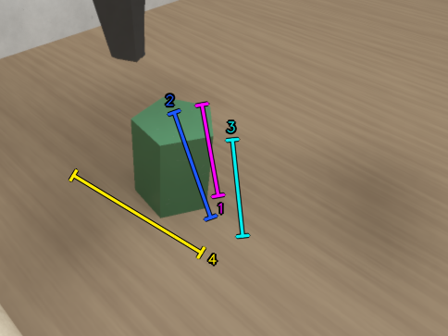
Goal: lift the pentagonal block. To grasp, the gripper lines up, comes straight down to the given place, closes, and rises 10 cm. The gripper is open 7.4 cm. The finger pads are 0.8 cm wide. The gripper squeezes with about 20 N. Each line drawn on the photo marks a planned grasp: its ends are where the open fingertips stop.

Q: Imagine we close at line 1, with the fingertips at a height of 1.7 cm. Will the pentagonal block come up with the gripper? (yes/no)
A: no
